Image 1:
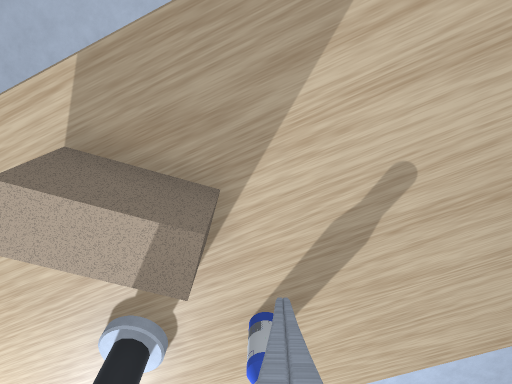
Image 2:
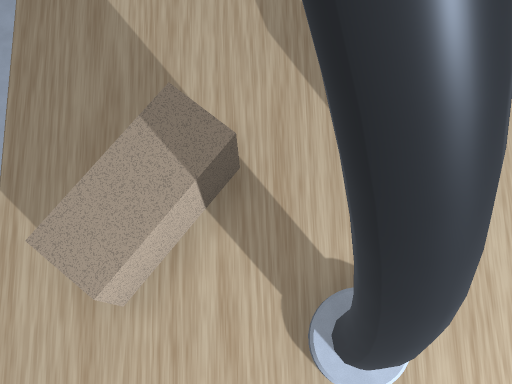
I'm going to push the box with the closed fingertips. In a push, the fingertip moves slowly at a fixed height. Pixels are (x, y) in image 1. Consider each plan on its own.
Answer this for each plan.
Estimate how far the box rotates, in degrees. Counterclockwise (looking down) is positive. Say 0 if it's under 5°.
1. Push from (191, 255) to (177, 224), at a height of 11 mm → 15
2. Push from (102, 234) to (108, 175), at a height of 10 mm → -33
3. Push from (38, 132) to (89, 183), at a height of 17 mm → 8
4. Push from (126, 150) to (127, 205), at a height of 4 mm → 16
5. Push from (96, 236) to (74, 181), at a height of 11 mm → -30
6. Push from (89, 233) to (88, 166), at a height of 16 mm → -42
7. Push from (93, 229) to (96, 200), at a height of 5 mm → -17
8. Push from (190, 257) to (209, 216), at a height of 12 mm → 25
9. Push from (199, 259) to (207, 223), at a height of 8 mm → 16
